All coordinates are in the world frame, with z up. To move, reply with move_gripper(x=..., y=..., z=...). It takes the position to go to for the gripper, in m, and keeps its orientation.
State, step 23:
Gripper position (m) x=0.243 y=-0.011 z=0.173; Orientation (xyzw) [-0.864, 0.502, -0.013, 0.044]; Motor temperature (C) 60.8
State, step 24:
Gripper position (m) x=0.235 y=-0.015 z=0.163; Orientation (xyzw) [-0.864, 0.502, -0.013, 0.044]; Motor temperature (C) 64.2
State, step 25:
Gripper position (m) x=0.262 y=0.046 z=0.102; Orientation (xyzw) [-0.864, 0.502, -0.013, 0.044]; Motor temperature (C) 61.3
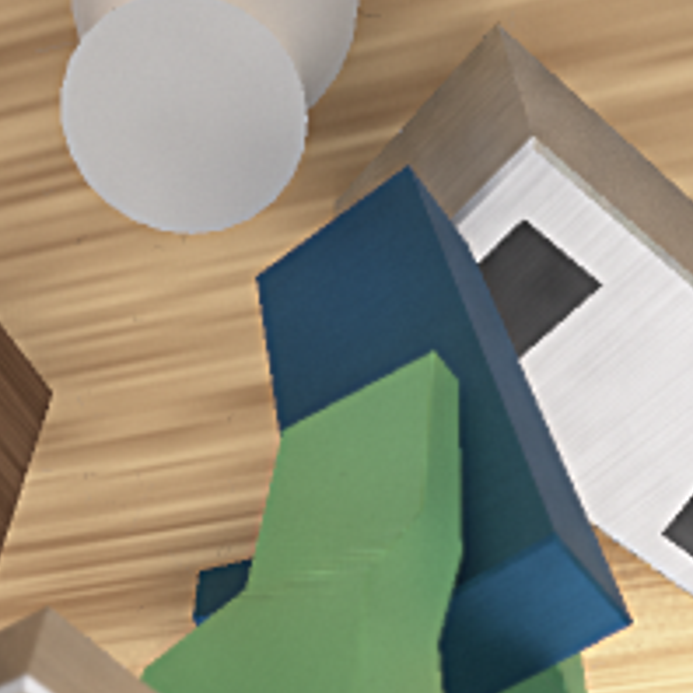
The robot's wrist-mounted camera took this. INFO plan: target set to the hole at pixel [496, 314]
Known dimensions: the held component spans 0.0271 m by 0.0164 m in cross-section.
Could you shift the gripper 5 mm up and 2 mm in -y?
move_gripper(x=0.262, y=0.044, z=0.107)

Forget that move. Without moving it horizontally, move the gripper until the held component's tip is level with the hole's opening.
move_gripper(x=0.262, y=0.046, z=0.098)

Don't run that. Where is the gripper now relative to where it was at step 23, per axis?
x=0.019 y=0.057 z=-0.071
